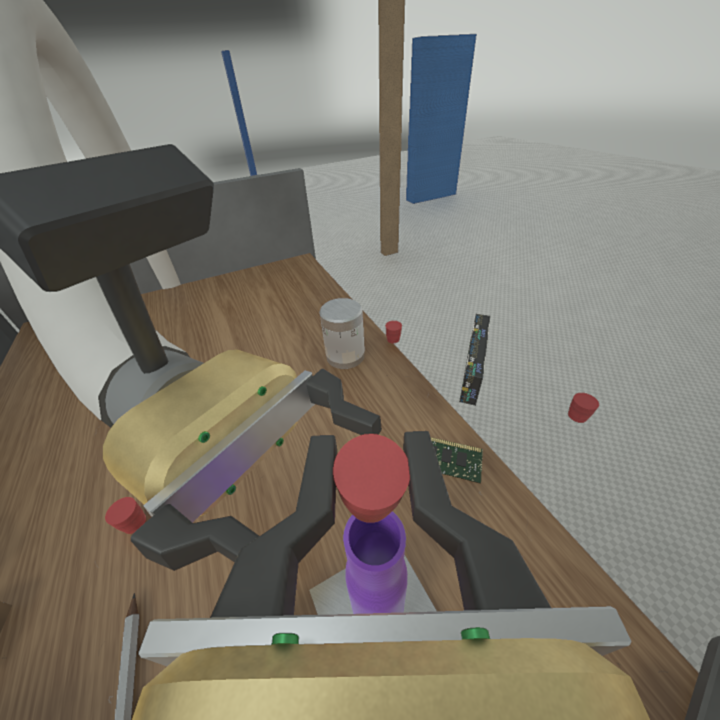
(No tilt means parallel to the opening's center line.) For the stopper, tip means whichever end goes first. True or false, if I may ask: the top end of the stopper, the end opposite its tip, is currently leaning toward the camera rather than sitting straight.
True

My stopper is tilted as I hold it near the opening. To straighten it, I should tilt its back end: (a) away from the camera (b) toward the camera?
a

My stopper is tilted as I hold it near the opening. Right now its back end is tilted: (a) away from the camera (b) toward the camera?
b

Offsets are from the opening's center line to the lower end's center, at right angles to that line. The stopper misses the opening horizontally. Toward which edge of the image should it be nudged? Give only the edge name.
right

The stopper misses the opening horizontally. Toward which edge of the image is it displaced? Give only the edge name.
left

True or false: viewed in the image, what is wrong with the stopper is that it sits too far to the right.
False

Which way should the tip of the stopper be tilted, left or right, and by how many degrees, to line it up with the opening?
Right, 2.4 degrees

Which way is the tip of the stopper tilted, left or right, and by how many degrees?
Left, 2.4 degrees

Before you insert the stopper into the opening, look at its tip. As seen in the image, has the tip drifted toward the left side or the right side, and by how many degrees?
The left side, 2.4 degrees
